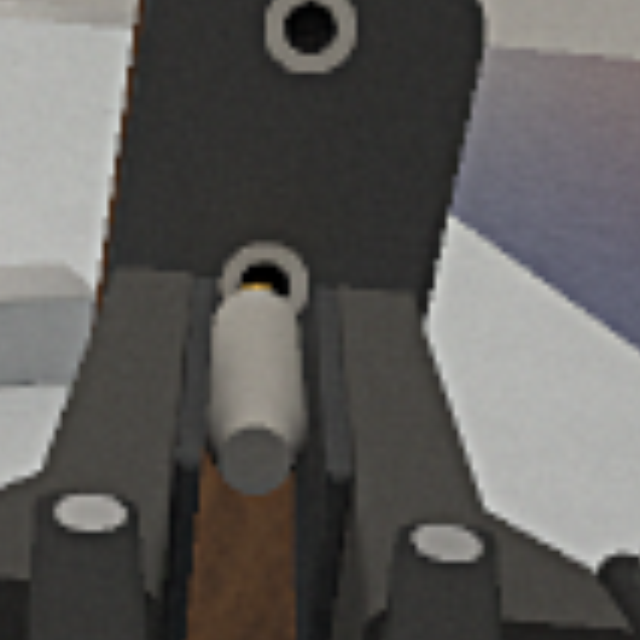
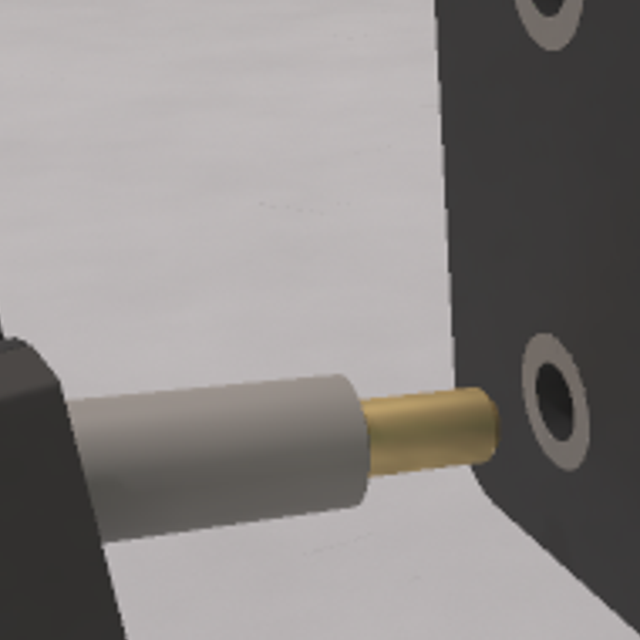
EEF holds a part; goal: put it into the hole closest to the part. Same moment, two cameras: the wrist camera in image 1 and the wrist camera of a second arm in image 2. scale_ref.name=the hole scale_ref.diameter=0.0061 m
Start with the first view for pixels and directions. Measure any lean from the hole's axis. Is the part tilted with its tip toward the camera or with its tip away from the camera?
It's tilted 6° with its tip away from the camera.
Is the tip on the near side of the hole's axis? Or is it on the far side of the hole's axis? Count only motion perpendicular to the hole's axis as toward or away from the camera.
Far side
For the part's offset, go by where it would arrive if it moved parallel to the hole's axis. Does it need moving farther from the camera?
No.
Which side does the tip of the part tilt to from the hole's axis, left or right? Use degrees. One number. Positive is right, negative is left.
0
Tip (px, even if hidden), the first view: (255, 306)
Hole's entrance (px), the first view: (264, 285)
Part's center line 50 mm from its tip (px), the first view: (255, 450)
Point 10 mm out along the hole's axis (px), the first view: (265, 315)
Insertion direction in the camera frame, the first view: [0.00, -0.33, 0.94]
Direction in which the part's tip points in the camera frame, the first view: [-0.01, -0.22, 0.97]
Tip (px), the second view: (489, 423)
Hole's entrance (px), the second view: (555, 402)
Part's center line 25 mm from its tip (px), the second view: (136, 466)
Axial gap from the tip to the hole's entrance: 4.9 mm
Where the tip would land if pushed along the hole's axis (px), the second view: (549, 409)
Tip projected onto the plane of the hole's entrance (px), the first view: (255, 291)
